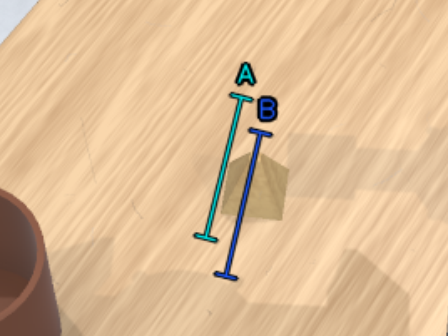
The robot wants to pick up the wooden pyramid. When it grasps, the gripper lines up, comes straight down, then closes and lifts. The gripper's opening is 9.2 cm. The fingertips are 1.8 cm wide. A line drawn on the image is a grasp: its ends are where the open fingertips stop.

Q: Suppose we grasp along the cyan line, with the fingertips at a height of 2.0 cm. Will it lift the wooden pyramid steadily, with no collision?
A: No.
